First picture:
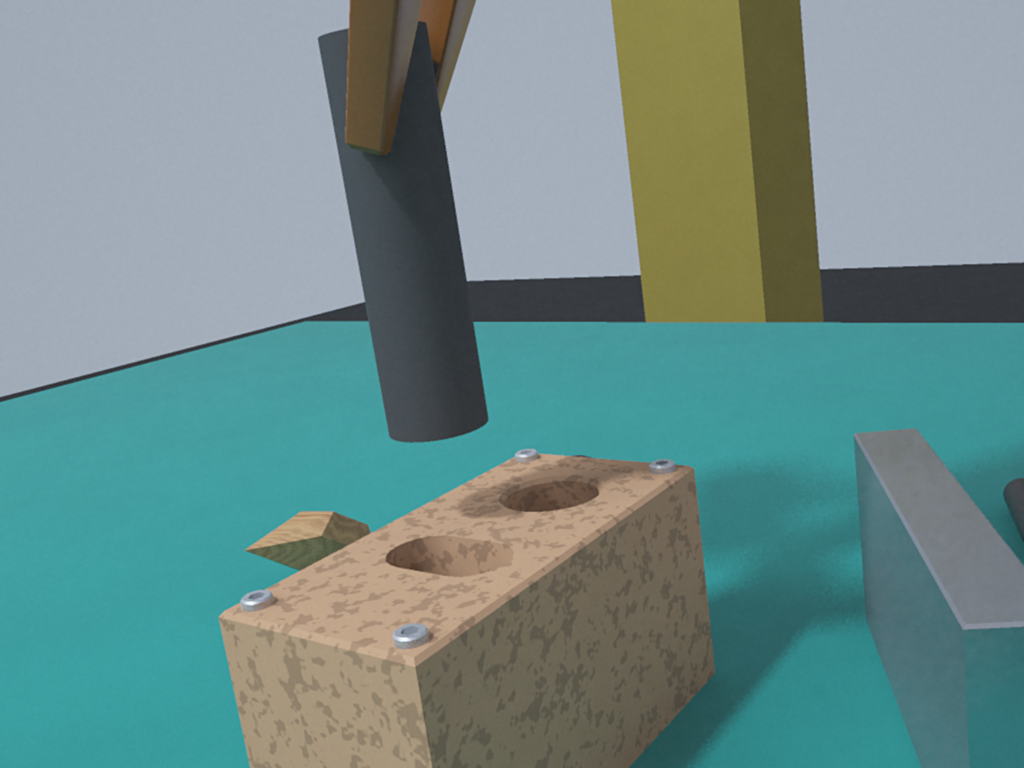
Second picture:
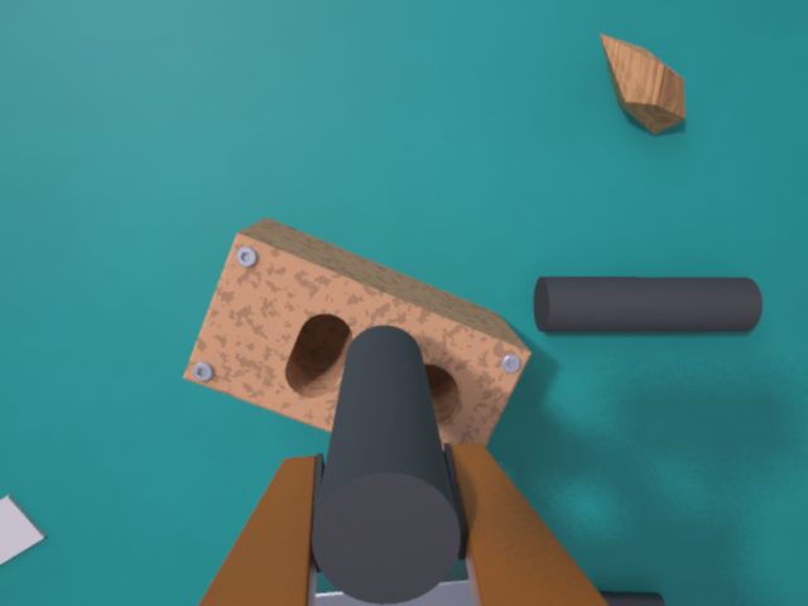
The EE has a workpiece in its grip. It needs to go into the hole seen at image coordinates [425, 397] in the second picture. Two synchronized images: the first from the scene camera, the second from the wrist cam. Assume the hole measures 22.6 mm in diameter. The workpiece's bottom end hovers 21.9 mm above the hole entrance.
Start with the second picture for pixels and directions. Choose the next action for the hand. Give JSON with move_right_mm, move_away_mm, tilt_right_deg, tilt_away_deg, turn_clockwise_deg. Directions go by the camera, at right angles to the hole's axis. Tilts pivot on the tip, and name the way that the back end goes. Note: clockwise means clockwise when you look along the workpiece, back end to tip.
{"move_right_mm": 11.0, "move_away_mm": 21.9, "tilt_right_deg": 1, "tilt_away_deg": 1, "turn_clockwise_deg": 0}
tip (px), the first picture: [438, 426]
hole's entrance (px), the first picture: [551, 492]
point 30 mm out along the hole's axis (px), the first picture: [534, 368]
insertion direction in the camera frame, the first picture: [0.13, 0.97, 0.21]
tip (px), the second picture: [384, 362]
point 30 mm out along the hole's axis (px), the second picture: [435, 437]
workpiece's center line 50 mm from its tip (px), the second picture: [385, 439]
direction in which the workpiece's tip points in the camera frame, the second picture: [-0.04, -0.22, 0.97]
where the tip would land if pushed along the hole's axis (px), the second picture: [382, 340]
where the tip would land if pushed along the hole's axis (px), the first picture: [453, 519]
